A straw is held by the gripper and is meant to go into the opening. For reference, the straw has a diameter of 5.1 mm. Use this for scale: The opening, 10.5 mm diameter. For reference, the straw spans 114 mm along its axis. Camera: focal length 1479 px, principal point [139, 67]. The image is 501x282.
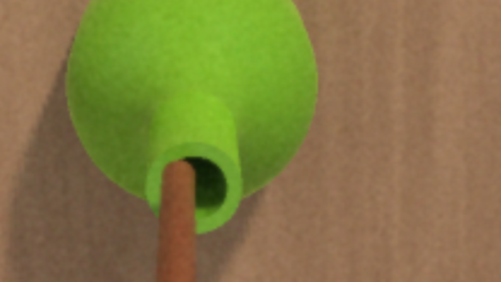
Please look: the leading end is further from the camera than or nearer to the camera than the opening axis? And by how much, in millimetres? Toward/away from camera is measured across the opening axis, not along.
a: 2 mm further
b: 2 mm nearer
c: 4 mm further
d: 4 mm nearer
d
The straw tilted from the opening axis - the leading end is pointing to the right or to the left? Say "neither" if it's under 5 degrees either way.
neither
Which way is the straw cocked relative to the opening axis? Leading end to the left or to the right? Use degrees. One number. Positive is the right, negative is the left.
0.3
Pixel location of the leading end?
[178, 176]
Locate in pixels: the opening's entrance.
[193, 188]
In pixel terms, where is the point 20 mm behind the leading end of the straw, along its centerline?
[177, 221]
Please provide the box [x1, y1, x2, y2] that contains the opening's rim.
[160, 156, 227, 219]
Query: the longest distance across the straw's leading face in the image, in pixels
34
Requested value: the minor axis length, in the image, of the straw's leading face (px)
32
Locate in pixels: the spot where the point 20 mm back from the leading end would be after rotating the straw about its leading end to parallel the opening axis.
[177, 221]
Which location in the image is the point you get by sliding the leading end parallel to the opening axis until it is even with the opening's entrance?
[178, 165]
